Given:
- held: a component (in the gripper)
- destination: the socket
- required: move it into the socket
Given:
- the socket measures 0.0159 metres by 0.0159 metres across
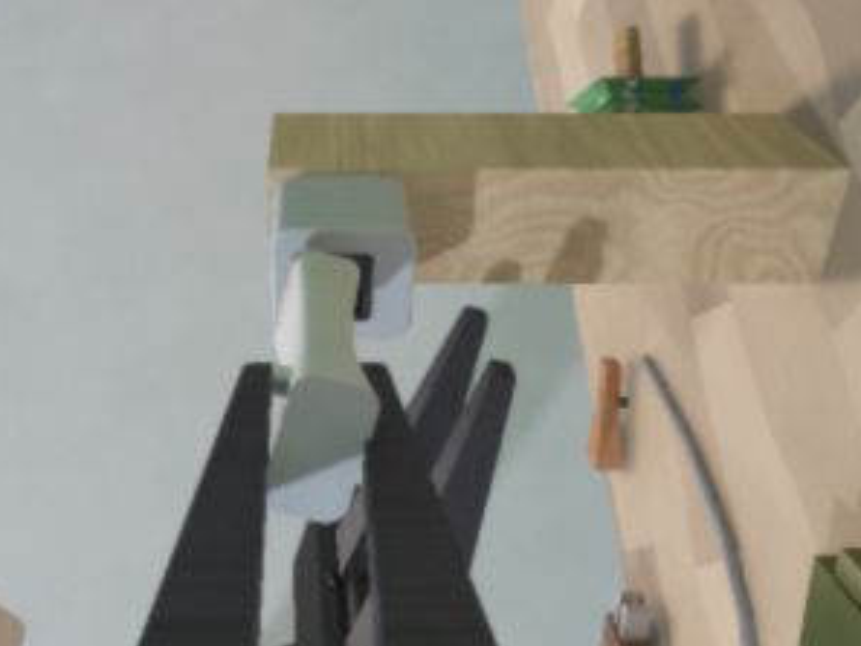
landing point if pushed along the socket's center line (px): (316, 277)
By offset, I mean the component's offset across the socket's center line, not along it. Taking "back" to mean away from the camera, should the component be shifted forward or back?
back
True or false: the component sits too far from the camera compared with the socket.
False
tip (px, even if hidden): (316, 286)
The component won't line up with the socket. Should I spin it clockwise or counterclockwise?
Spin it 14.8° counterclockwise.
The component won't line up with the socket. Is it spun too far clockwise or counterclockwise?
It's spun 14.8° too far clockwise.
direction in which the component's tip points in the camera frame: [0.00, -0.26, 0.97]
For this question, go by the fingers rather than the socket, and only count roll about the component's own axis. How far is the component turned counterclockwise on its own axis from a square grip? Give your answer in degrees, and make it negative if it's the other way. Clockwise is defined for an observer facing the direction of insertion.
-14.8
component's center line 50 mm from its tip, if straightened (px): (317, 427)
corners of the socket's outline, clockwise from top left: (301, 263), (364, 263), (362, 314), (302, 314)
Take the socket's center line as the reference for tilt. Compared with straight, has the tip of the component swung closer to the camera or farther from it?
farther
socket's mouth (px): (332, 289)
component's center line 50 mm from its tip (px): (318, 388)
